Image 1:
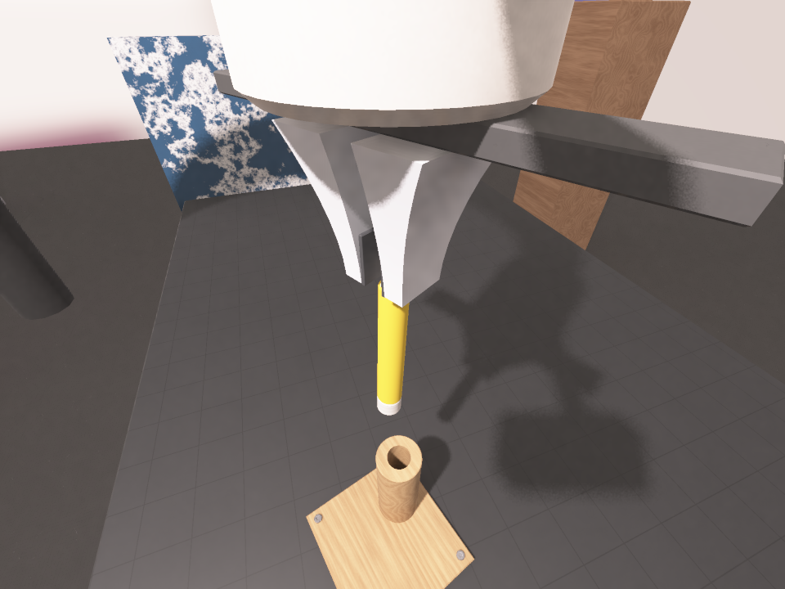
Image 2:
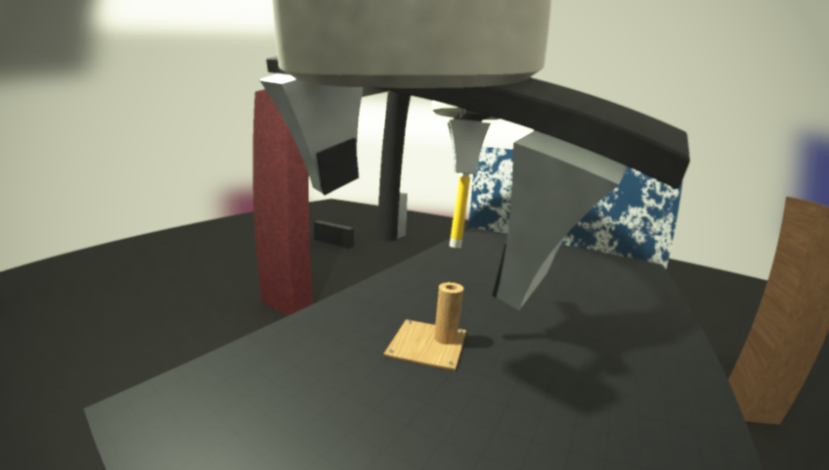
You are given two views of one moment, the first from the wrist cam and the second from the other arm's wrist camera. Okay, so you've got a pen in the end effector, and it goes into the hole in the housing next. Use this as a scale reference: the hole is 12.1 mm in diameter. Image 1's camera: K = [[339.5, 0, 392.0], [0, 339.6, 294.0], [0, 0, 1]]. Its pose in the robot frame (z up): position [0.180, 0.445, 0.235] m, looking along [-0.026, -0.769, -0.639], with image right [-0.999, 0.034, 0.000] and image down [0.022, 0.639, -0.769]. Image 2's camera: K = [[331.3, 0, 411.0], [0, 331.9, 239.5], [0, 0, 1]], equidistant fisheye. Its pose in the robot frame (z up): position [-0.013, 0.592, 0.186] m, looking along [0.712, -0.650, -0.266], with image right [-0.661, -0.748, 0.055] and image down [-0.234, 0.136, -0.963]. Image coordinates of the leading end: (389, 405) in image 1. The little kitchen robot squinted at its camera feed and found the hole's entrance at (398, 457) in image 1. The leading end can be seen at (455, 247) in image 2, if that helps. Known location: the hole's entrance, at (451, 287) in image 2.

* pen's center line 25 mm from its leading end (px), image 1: (390, 368)
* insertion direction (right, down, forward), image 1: [0.00, 0.77, 0.64]
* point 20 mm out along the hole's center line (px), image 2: (453, 267)
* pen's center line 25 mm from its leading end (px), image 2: (458, 221)
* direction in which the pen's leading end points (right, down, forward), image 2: [-0.10, 0.96, 0.27]
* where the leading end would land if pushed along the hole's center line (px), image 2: (451, 284)
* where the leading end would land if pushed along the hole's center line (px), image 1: (389, 447)

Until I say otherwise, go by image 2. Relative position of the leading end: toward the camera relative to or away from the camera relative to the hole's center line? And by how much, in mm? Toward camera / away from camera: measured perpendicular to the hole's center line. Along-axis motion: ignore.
away, 7.0 mm

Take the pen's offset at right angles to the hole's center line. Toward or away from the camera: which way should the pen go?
Toward the camera

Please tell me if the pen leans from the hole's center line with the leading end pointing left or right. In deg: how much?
left, 3 degrees

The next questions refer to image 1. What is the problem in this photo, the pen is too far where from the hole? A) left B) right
A
